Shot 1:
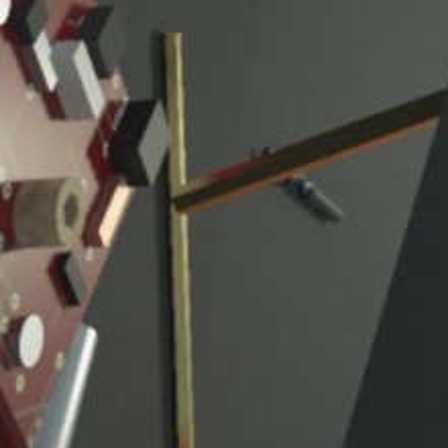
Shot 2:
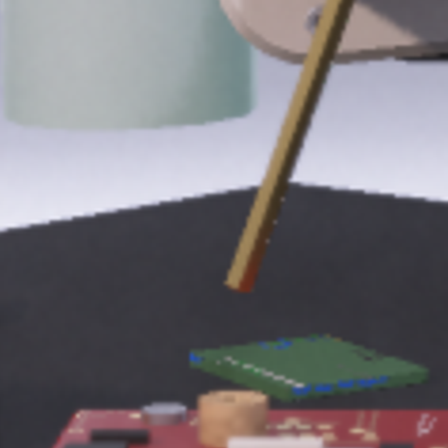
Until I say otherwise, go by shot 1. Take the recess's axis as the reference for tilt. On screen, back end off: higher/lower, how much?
Higher, 14°

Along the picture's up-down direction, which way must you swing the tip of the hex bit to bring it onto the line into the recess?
Upward

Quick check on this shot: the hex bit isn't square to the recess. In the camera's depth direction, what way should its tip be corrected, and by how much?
Toward the camera, 14°
